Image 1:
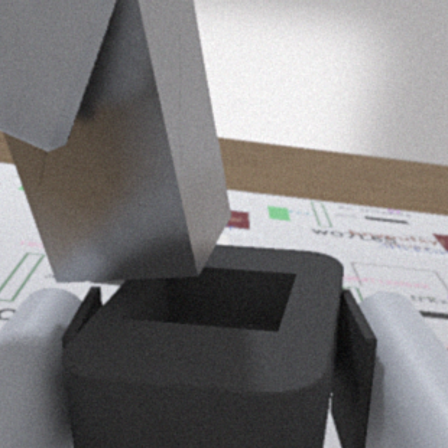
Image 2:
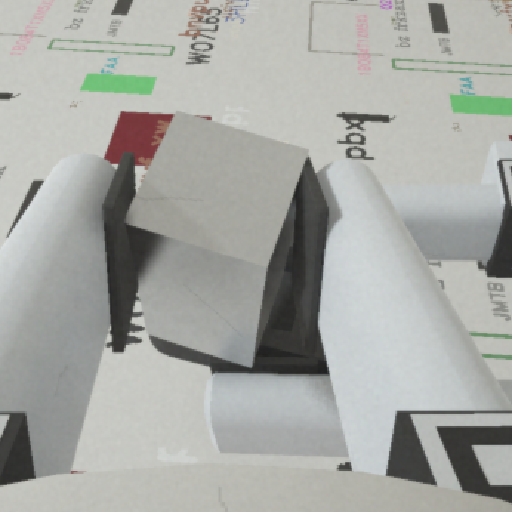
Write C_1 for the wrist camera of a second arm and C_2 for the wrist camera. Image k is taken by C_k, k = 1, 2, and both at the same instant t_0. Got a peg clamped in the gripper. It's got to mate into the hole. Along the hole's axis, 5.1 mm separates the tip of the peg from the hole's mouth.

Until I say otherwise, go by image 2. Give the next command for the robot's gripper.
Swing the peg's rear end 3° left and 10° farther from the camera, pivoting on its tip. Move the peg 8.2 mm right and 9.7 mm farther from the camera. Then guide it straight in.
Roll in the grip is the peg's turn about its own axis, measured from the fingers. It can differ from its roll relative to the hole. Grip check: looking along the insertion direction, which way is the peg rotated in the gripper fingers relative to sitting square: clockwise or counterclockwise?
Clockwise
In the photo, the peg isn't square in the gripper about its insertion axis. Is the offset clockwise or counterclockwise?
Clockwise
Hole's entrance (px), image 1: [215, 294]
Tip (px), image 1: [149, 247]
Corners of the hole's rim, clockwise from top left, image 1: [165, 263], [296, 273], [278, 332], [121, 318]
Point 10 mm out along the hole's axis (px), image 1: [214, 231]
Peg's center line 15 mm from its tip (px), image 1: [124, 153]
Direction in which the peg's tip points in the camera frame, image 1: [0.14, 0.81, 0.57]
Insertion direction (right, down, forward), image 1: [-0.02, 0.86, 0.51]
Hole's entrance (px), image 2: [254, 278]
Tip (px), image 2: [217, 303]
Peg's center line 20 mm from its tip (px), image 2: [218, 258]
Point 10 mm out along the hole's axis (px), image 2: [254, 251]
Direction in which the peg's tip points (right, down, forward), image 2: [-0.07, 0.45, 0.89]
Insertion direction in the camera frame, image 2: [-0.01, 0.59, 0.80]
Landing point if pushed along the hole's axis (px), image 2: [218, 316]
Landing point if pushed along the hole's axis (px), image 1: [151, 277]
